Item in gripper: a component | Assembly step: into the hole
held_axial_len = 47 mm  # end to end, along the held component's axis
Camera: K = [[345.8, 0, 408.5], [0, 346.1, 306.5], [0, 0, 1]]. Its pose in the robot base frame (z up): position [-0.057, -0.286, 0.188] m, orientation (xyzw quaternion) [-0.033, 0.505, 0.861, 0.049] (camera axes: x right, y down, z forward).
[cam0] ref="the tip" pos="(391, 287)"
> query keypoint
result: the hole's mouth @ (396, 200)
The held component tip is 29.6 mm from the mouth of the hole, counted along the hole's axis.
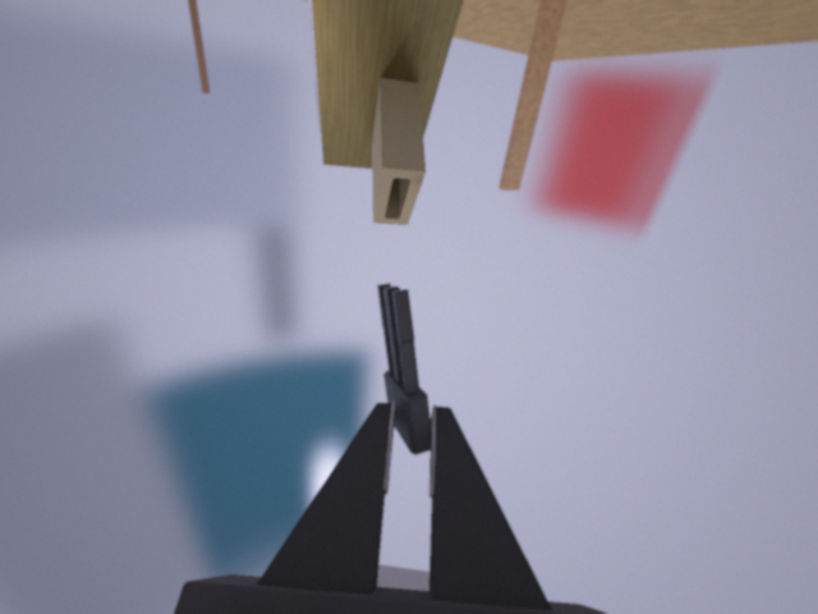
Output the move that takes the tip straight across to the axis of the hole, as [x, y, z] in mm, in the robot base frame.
[-2.5, 0.7, 0.2]

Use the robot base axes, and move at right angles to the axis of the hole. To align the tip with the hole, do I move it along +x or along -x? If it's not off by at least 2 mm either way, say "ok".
-x

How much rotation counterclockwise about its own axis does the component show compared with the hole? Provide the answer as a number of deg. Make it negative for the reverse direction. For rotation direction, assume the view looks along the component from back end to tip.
-7

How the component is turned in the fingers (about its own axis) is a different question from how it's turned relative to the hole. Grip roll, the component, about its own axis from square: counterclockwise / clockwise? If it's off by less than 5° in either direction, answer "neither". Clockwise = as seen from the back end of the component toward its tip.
Clockwise

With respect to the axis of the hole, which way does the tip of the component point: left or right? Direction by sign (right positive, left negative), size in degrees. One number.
-5

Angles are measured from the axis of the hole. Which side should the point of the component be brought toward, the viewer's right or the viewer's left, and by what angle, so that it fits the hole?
The viewer's right, 5°

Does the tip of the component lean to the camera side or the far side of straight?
It leans to the camera side, by 30°.

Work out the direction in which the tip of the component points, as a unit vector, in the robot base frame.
[0.23, 0.28, -0.93]

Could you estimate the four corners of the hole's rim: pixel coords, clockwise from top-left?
(392, 177), (411, 179), (399, 219), (384, 218)

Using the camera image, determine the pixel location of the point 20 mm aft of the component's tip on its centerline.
(399, 352)

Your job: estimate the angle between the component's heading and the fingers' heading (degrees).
48

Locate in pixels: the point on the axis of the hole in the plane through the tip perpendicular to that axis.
(400, 287)

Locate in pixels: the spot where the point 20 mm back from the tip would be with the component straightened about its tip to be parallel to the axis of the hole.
(393, 355)

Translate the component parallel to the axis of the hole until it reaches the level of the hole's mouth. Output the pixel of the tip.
(388, 199)

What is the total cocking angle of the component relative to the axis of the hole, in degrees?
30
